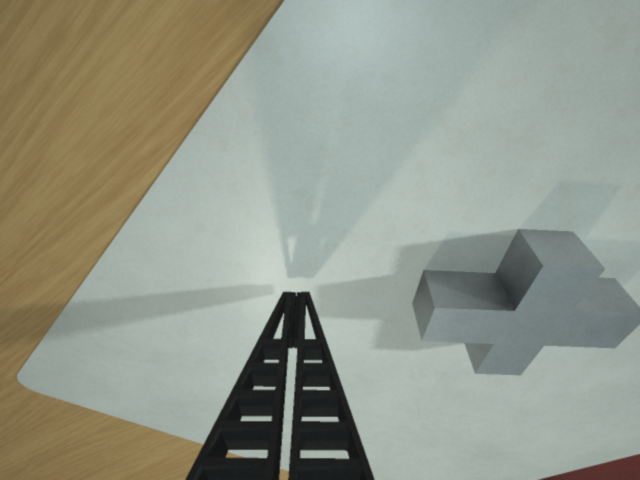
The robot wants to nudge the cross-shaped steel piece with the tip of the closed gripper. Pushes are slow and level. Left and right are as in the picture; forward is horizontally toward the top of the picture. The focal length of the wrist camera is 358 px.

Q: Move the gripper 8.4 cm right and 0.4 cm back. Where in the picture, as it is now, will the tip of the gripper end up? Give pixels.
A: [485, 302]

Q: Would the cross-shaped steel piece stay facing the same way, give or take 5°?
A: Yes
